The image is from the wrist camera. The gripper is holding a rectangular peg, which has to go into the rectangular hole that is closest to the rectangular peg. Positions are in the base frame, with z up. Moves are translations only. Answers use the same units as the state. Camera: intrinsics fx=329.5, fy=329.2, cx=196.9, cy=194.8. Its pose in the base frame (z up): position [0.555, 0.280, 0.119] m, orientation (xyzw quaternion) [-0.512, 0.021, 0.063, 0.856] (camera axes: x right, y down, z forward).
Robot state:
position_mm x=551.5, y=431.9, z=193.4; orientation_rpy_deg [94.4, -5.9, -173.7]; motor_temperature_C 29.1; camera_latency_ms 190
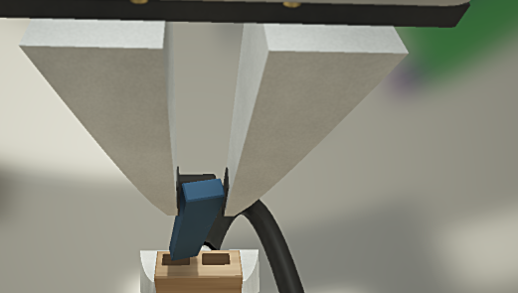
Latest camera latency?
190 ms

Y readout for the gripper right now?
431.9 mm

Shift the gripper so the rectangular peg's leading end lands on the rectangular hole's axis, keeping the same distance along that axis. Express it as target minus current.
x=-5.5, y=-1.6, z=-2.6

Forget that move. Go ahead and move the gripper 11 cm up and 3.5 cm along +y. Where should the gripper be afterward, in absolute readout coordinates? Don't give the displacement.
x=551.5, y=466.9, z=303.4
